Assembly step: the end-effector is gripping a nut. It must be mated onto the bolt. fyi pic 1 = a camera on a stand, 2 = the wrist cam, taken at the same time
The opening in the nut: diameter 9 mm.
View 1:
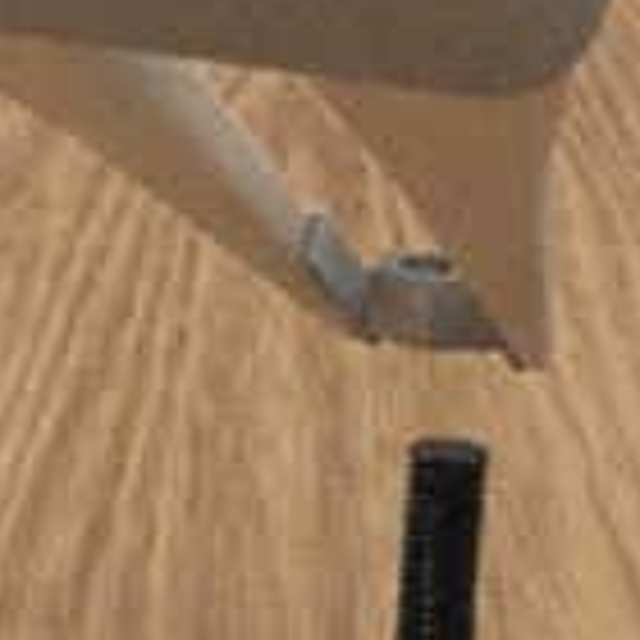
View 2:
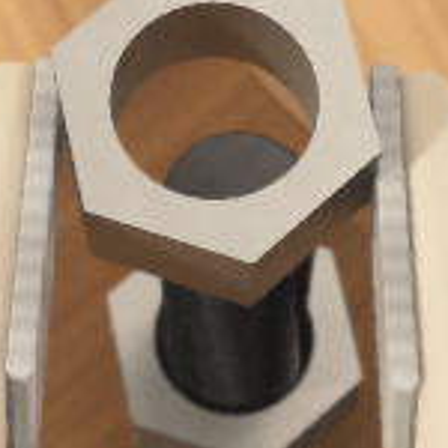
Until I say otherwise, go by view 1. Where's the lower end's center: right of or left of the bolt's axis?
left
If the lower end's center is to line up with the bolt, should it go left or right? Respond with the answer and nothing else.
right
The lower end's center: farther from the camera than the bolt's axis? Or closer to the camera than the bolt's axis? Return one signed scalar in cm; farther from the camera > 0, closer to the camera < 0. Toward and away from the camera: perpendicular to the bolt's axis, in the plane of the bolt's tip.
-0.05
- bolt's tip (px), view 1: (449, 447)
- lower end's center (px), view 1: (441, 336)
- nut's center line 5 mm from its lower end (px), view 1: (445, 284)
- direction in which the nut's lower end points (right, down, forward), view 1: [-0.07, 0.97, 0.25]
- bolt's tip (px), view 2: (239, 205)
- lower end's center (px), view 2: (213, 151)
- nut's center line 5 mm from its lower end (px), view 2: (213, 113)
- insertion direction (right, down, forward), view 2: [0.06, 0.42, 0.90]
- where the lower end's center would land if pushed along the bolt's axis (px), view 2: (212, 224)
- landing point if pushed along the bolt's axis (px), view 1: (432, 447)
